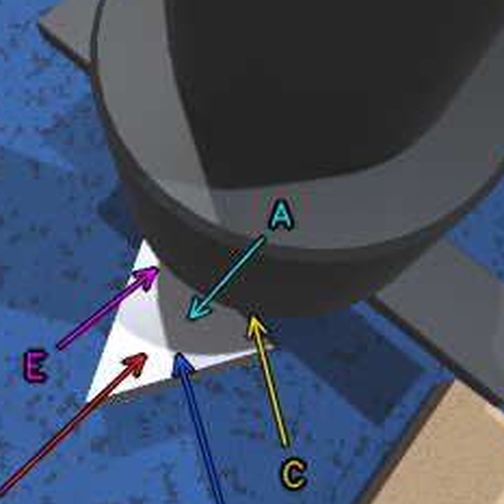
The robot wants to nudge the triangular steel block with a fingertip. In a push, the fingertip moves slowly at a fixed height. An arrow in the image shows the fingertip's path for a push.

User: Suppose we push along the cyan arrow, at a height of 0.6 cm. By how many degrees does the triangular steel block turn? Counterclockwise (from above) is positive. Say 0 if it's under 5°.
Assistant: 0
